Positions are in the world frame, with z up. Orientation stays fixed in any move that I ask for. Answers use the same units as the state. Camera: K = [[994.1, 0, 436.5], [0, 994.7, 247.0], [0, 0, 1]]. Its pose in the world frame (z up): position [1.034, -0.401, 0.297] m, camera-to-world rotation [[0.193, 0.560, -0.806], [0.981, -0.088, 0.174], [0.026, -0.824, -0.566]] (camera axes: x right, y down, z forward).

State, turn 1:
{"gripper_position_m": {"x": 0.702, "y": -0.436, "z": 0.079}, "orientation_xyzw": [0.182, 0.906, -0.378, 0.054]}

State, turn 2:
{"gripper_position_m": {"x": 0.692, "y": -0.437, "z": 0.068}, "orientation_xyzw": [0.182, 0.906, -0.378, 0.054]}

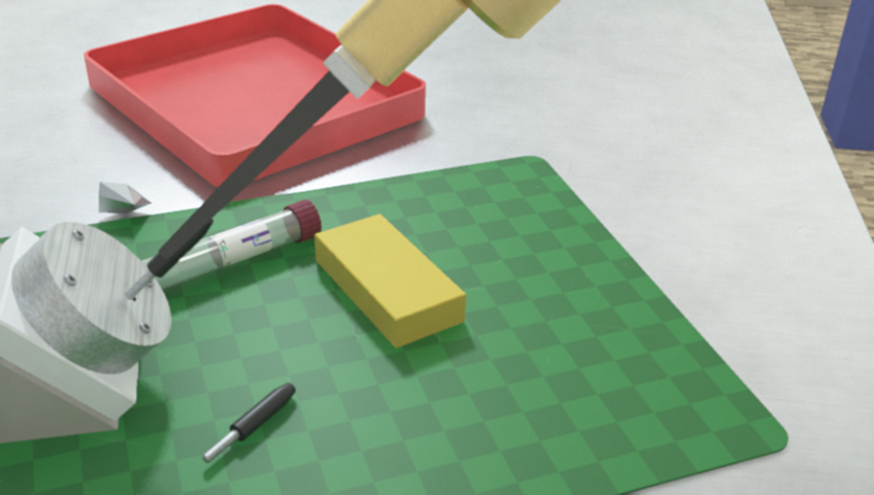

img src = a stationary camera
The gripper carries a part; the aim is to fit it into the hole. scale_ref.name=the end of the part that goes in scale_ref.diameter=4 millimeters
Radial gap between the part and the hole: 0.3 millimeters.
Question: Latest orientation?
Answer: [0.182, 0.906, -0.378, 0.054]
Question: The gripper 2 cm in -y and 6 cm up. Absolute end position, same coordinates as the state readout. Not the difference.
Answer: {"x": 0.692, "y": -0.457, "z": 0.128}
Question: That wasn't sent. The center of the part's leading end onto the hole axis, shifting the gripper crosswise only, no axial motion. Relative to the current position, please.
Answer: {"x": -0.005, "y": 0.002, "z": -0.003}
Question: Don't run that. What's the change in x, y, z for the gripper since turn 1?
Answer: {"x": -0.010, "y": -0.001, "z": -0.011}
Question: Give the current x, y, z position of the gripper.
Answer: {"x": 0.692, "y": -0.437, "z": 0.068}
